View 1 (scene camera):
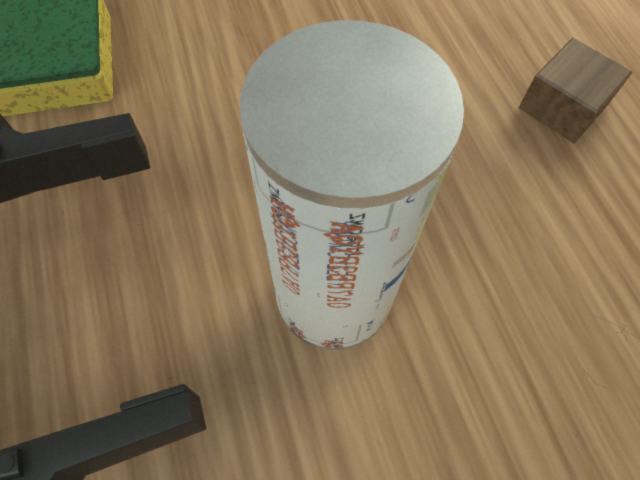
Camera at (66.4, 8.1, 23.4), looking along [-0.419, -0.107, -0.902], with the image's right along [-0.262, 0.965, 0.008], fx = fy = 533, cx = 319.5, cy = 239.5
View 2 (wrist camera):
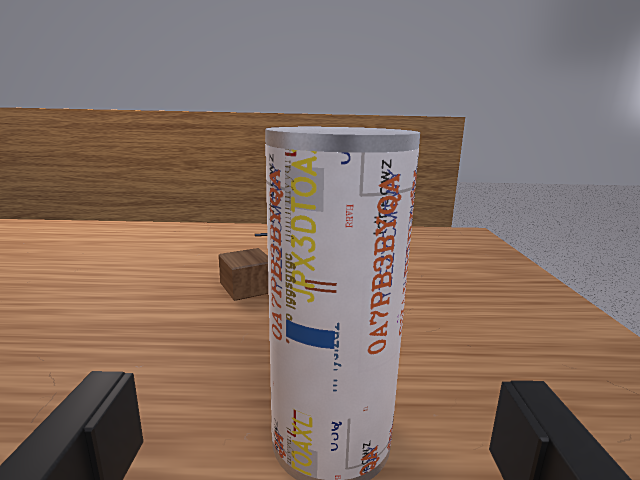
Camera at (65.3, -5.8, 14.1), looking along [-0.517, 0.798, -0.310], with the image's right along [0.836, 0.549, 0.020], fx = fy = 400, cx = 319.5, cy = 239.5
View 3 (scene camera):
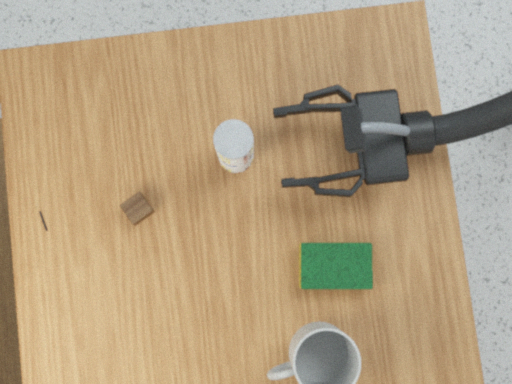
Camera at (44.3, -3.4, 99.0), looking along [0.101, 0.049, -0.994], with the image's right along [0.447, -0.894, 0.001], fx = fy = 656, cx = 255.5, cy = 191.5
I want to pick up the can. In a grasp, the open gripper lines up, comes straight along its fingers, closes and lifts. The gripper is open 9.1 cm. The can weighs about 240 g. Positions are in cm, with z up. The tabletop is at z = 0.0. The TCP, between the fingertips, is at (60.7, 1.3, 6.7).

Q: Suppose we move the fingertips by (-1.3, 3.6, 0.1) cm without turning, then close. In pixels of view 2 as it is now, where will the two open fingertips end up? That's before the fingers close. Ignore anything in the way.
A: (212, 328) and (476, 333)

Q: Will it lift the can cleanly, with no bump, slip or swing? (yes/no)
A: no

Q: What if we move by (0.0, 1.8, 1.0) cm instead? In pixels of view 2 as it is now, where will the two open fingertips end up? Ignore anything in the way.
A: (191, 342) and (512, 349)

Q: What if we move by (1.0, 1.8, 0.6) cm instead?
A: (219, 367) and (550, 374)
